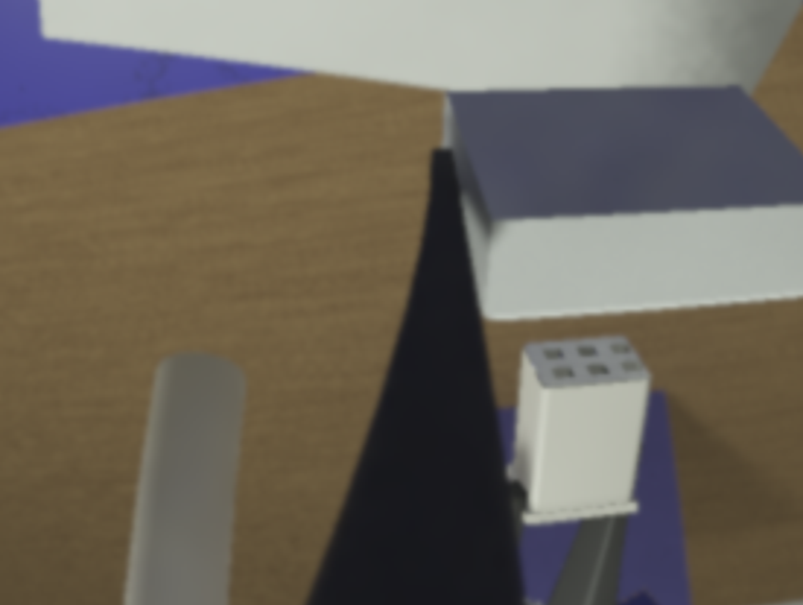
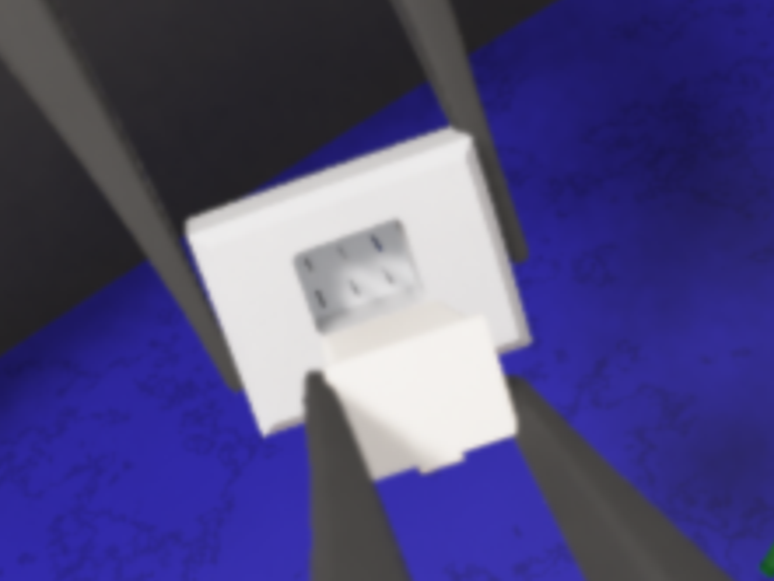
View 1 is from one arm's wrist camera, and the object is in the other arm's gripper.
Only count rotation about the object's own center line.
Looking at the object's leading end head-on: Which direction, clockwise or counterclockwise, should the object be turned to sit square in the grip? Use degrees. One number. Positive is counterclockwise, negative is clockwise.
21

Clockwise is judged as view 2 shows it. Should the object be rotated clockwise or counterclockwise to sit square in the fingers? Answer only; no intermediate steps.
Clockwise

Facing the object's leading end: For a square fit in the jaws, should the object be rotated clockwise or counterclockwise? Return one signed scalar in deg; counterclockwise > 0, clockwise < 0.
21
